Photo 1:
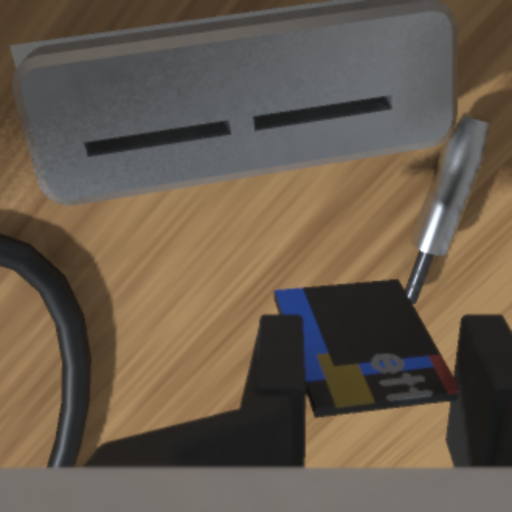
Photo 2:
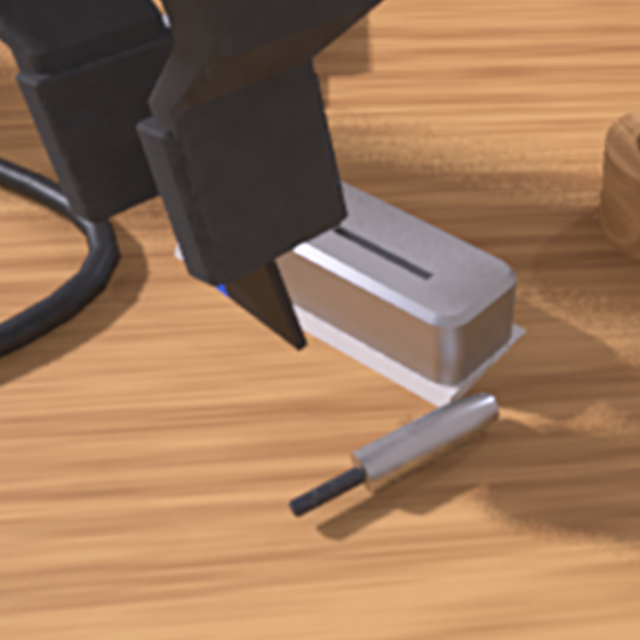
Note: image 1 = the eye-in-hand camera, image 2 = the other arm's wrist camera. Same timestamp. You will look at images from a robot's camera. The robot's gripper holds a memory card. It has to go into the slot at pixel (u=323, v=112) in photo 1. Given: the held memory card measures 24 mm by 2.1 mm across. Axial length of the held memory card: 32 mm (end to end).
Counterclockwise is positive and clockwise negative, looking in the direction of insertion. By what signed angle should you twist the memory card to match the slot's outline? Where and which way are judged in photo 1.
+6°
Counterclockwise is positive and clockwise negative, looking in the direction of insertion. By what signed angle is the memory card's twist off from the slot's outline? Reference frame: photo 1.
-6°
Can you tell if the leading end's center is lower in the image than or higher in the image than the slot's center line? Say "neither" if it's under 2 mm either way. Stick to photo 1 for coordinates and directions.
lower
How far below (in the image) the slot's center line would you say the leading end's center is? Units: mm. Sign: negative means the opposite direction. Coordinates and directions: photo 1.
+31.1
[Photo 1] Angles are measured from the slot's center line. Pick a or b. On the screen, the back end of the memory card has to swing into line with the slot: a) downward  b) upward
b
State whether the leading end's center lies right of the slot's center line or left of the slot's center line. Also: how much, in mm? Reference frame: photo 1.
2.5 mm right
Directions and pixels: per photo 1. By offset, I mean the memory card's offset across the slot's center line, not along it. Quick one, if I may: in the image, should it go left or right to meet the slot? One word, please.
left
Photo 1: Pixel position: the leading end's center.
x=336, y=288
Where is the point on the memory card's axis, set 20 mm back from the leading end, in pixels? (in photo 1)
x=367, y=356
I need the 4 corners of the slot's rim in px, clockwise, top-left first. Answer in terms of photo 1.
x=252, y=116, x=391, y=94, x=392, y=109, x=254, y=130
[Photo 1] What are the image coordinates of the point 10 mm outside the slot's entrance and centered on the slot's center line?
x=337, y=124
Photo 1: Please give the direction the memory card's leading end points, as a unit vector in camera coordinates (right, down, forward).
[-0.21, -0.65, 0.73]
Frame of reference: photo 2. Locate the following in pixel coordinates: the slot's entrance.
x=382, y=252
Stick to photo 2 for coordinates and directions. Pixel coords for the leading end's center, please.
x=258, y=314
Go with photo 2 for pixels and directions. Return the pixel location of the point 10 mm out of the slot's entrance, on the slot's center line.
x=380, y=209
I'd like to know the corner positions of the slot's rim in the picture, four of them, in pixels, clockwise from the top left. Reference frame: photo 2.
x=331, y=230, x=339, y=225, x=434, y=274, x=426, y=280
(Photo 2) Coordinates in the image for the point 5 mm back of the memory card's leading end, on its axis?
x=250, y=295
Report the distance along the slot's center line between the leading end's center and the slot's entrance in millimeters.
3.4 mm
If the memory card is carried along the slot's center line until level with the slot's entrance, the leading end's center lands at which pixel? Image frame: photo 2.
x=261, y=329
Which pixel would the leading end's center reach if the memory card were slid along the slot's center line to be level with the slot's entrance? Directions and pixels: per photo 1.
x=332, y=281
